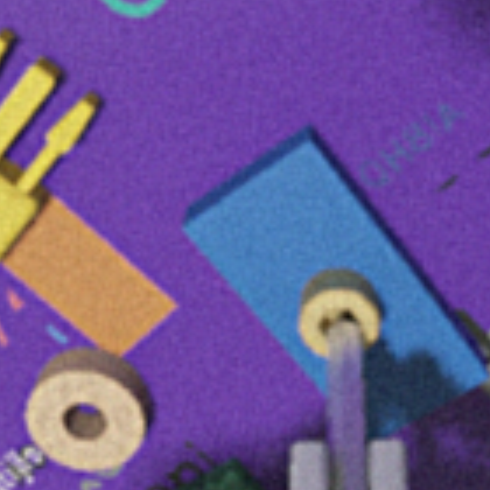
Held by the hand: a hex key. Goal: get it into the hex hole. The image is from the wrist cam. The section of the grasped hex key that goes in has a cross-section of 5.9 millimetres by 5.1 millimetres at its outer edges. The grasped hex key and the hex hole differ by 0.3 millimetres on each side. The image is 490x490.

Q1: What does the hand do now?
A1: Tilt the hex key's tail end 2 degrees nearer to the camera, pivoting on its tip. Twist it 21 degrees anticlockwise, as seen from its tail end. Move the hex key 0.8 mm to the left and 1.3 mm nearer to the camera. Then push it straight in.
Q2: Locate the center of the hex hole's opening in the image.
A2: [339, 326]
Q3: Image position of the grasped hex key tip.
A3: [344, 334]
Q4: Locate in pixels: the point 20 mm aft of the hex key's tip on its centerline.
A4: [347, 408]
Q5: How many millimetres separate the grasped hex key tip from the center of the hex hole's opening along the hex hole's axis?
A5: 0.2 mm
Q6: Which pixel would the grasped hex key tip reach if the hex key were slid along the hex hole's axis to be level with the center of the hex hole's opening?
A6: [344, 333]
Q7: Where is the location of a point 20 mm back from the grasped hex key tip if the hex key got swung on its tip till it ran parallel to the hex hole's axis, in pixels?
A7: [346, 404]
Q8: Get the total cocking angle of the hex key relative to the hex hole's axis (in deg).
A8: 2
